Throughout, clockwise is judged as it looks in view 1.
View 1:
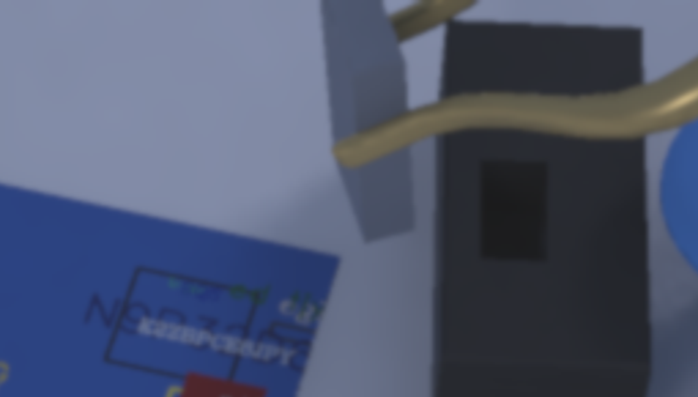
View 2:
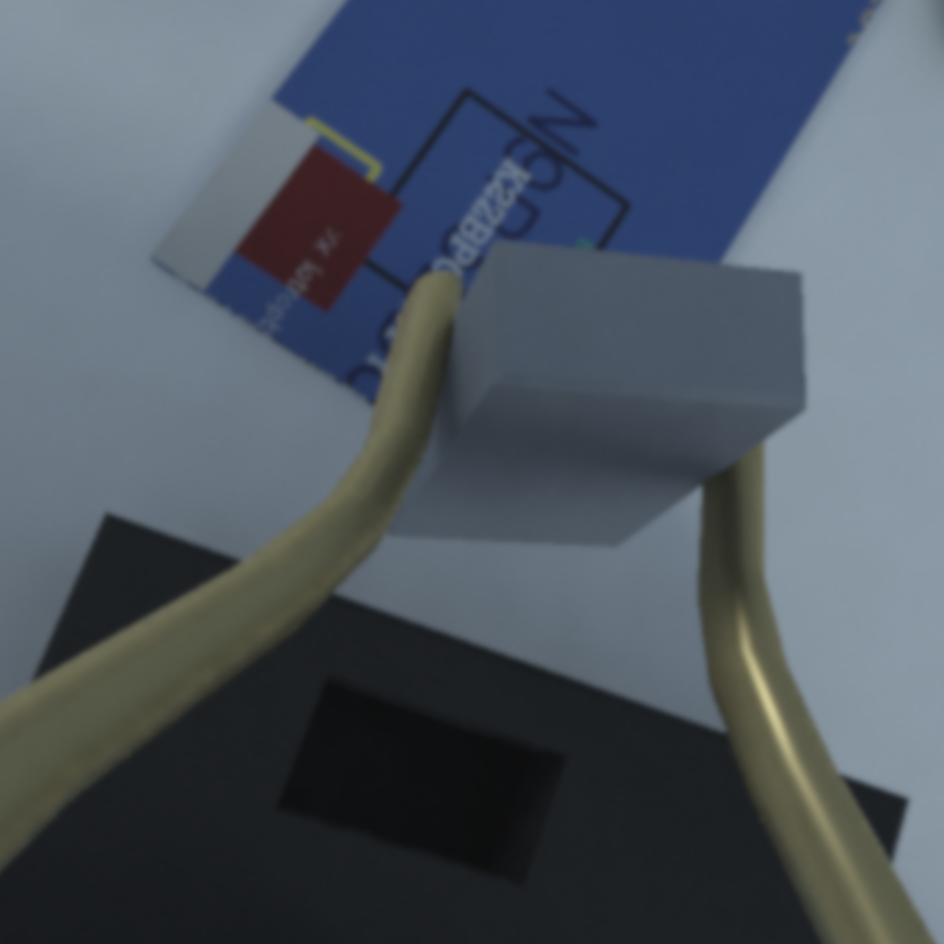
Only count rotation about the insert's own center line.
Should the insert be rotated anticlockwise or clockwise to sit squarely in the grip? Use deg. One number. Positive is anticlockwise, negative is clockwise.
-17.0

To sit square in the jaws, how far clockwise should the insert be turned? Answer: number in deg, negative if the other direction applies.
17.0
